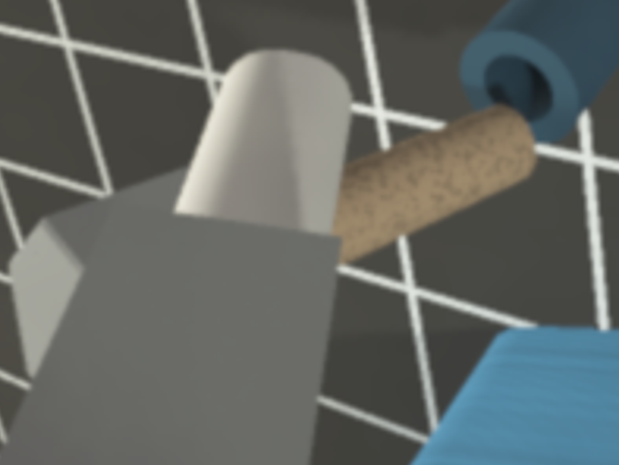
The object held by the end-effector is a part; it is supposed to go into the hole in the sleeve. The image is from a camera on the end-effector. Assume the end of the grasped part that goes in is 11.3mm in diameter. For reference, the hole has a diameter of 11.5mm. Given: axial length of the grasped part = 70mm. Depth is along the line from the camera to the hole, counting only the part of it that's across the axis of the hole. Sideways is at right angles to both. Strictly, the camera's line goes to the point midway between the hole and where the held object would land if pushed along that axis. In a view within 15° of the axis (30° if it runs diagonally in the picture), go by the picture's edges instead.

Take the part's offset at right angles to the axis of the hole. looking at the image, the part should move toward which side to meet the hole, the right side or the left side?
the left side

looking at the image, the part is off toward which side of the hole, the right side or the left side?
the right side

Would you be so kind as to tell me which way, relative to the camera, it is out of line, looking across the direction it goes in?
Away from the camera

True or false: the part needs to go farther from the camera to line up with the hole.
False

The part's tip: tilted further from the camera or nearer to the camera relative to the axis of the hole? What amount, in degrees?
further, 1.6°

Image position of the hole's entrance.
(518, 88)

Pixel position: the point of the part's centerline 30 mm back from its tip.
(349, 211)

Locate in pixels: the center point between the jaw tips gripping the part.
(270, 218)

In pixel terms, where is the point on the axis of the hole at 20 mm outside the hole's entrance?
(452, 166)

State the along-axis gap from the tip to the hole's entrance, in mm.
5.9 mm

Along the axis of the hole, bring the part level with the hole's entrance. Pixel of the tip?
(524, 121)

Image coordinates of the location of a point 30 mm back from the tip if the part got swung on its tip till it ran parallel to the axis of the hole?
(399, 276)
